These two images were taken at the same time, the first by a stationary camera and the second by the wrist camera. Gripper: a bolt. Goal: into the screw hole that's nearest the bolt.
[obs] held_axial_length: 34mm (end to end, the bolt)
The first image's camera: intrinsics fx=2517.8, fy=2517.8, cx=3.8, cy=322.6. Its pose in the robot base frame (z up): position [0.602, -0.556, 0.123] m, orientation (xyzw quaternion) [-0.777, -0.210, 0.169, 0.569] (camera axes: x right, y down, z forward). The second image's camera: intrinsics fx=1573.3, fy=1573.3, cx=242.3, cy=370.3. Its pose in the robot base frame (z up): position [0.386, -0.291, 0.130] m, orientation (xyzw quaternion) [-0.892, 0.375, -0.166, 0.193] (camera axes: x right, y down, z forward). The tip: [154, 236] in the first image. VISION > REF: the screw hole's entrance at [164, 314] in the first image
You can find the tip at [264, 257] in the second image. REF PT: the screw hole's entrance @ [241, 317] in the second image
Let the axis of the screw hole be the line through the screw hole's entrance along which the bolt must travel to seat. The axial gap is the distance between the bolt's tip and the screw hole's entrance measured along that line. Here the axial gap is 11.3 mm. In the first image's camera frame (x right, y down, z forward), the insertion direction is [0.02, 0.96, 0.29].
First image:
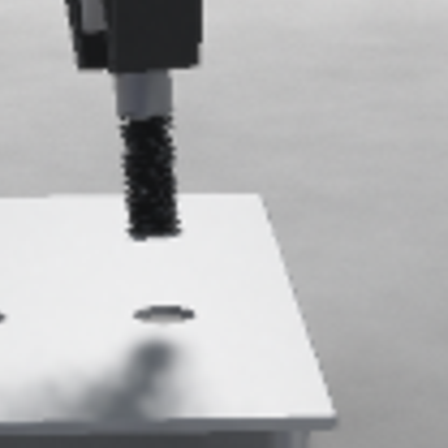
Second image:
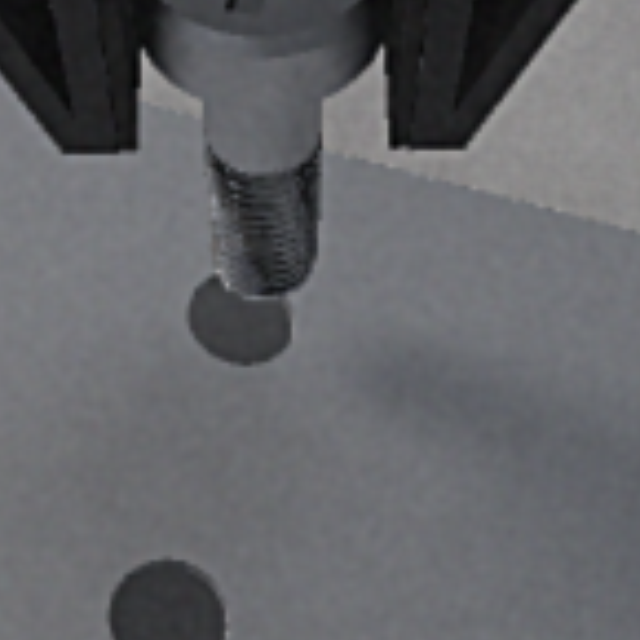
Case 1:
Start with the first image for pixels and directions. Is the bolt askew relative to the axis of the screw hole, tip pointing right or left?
Right

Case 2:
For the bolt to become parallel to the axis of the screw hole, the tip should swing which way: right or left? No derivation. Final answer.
Left

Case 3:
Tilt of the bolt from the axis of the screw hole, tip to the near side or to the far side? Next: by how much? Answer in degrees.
Near side, 9°

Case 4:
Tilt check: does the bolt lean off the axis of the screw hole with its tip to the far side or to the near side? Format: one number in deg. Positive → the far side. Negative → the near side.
-9
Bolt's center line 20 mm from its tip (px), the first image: [143, 91]
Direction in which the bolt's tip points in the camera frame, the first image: [0.08, 0.99, 0.14]
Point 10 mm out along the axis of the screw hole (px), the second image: [261, 251]
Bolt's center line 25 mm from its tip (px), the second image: [262, 46]
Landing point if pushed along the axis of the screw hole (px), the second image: [241, 331]
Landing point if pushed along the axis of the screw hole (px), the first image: [155, 315]
